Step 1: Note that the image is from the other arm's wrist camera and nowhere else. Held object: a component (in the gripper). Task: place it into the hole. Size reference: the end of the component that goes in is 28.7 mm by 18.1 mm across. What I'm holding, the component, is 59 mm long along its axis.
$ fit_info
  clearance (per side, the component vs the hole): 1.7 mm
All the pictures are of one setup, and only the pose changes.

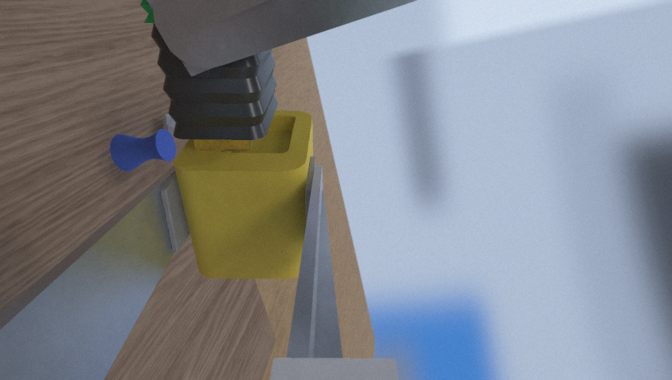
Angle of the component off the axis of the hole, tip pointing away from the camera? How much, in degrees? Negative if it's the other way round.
0
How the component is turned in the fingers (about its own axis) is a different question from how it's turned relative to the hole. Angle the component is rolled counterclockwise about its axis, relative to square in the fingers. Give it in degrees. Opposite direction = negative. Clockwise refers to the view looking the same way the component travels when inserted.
3
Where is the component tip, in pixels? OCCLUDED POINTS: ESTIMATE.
(232, 133)
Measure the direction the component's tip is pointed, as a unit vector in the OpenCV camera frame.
[-0.01, 0.85, 0.53]

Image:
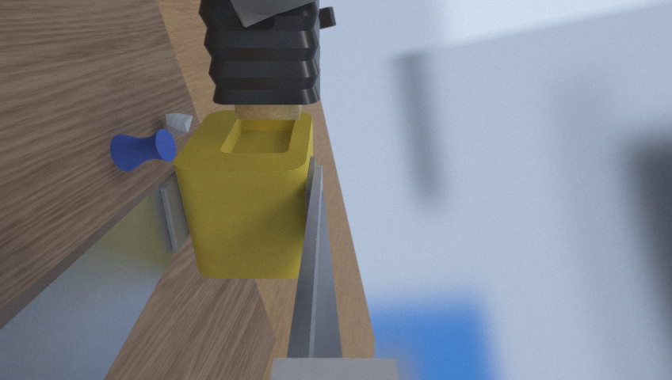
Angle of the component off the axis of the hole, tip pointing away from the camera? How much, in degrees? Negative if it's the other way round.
1
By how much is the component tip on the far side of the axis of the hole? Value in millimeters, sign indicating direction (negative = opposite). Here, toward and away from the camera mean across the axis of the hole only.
-12.7
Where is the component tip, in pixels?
(273, 102)
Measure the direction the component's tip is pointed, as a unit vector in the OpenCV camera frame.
[-0.01, 0.84, 0.55]

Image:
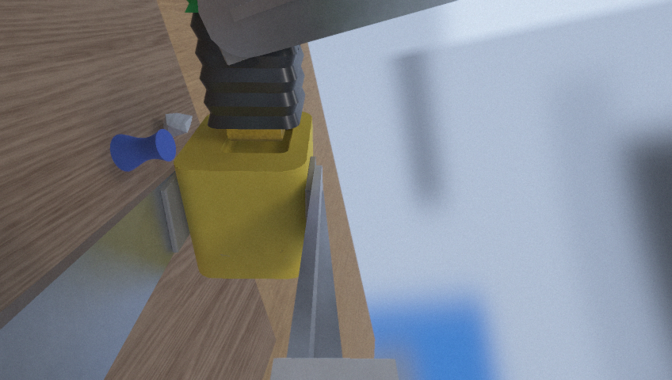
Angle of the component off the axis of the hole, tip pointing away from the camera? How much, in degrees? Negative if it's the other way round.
0
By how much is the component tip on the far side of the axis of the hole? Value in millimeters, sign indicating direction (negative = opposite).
1.0
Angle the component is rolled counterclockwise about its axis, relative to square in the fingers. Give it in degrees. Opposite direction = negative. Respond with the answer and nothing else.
2
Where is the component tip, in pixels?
(262, 124)
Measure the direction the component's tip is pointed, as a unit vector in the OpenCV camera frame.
[-0.01, 0.85, 0.53]

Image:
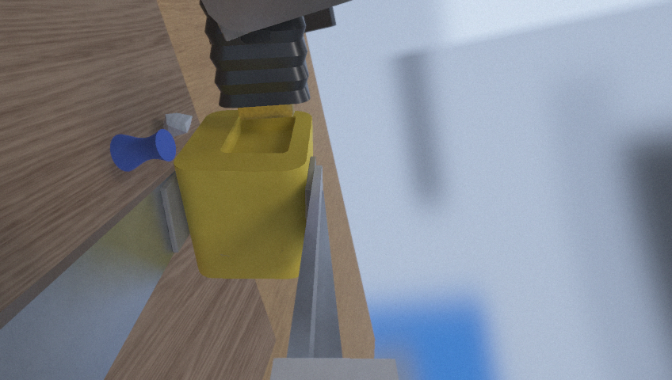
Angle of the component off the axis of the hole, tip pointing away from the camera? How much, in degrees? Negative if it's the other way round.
1
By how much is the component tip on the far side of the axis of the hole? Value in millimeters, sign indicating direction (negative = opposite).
5.8
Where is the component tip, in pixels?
(267, 103)
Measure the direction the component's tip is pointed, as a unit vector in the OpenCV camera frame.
[0.02, 0.83, 0.56]

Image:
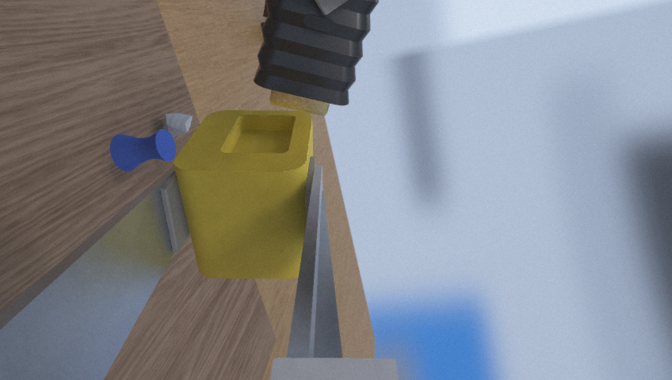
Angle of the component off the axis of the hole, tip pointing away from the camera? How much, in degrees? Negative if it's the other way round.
3
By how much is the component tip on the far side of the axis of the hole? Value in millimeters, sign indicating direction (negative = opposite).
-2.4
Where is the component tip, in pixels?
(298, 94)
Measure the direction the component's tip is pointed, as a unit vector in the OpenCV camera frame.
[-0.26, 0.81, 0.52]

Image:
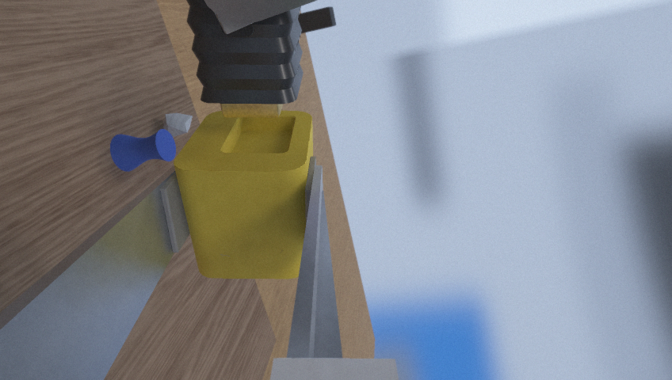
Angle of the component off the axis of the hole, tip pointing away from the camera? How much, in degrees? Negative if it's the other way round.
0
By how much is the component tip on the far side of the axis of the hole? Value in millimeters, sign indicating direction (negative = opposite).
0.0
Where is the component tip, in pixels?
(258, 102)
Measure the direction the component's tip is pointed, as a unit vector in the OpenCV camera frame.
[-0.01, 0.85, 0.53]

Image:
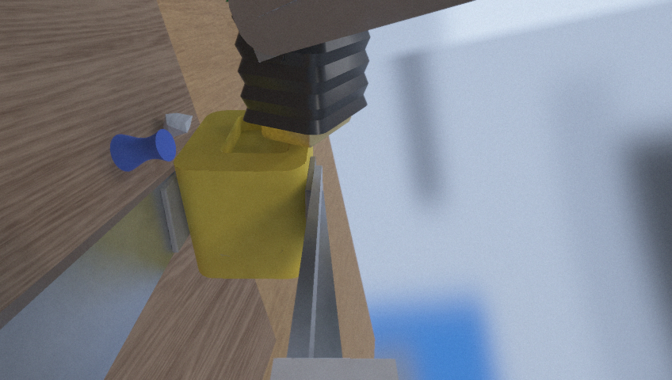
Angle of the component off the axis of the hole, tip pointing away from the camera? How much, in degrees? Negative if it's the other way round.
-3
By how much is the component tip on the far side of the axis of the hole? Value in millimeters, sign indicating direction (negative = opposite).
-9.6
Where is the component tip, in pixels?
(309, 129)
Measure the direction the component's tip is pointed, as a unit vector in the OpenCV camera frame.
[-0.01, 0.87, 0.49]

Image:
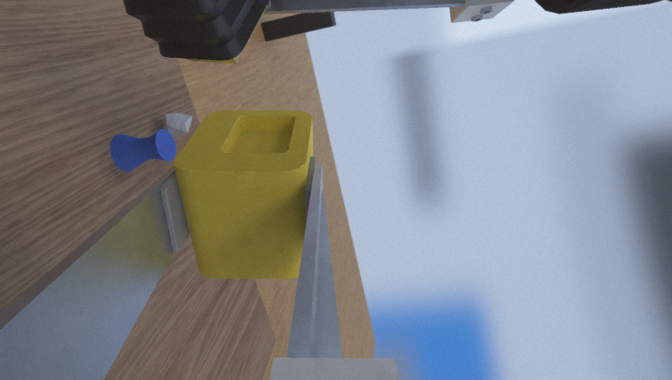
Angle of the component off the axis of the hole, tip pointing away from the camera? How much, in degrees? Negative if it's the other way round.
26
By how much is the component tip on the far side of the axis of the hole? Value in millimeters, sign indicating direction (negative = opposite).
2.6
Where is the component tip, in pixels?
(230, 29)
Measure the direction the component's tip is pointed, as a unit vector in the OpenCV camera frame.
[0.24, 0.46, 0.85]
